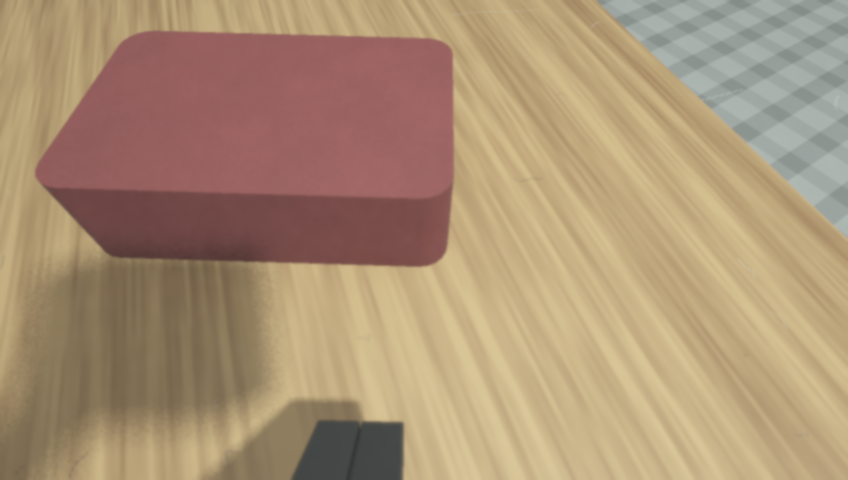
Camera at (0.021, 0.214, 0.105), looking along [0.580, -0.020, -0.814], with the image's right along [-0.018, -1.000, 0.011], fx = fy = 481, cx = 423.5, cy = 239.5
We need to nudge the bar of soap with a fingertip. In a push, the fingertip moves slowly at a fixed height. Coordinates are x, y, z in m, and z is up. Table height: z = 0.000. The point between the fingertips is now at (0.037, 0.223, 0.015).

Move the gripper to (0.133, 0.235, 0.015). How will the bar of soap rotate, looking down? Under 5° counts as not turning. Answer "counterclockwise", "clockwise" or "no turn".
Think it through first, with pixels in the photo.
The push goes from (360, 473) to (339, 105).
In the photo, it goes mostly up.
The center of mass is at (280, 142). Projected to the push's height, it's at (279, 138).
The push's line passes right of the center of mass.
Pushing up, right of the center of mass, turns it counterclockwise.
Answer: counterclockwise

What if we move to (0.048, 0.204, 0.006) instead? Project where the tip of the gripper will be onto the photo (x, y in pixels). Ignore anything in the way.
(465, 414)

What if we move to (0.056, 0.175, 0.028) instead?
(639, 332)
